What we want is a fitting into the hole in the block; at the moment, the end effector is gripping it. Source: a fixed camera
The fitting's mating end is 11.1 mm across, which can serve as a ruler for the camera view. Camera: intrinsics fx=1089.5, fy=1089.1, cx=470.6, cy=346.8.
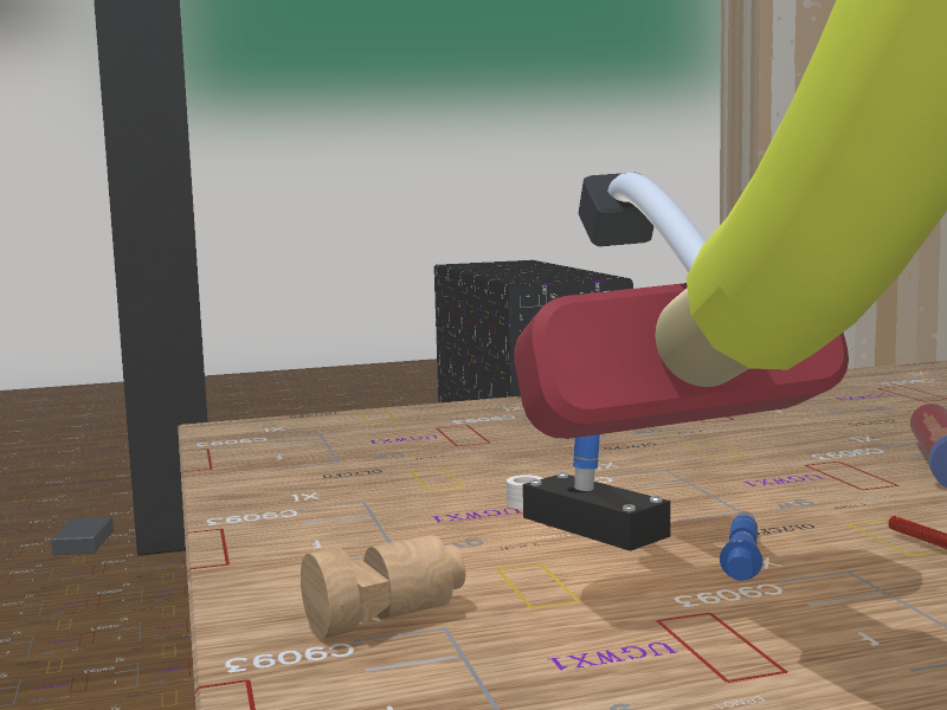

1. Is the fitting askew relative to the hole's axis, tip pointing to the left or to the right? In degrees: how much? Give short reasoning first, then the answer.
Tip at [583, 488]
20 mm back along its center line: [586, 454]
If it were straight, that would be at [583, 454]
The difference has a component of 2.7 px to the right
At about 1.75 px/mm, that's 2.7 / 1.75 = 1.5 mm
Its rear end leans asin(1.5 / 20) = 4° that way, so its tip points to the left
Answer: Left, 4 degrees
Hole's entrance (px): [577, 489]
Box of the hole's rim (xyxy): [567, 486, 588, 492]
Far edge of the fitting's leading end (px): [583, 486]
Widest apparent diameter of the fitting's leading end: 18 px
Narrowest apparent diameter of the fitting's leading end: 5 px
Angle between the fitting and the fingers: 67 degrees
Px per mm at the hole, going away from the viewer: 0.5
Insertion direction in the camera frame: [0.03, 0.99, 0.15]
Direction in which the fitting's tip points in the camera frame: [-0.05, 0.99, 0.13]
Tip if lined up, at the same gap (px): [577, 487]
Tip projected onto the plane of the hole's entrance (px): [583, 490]
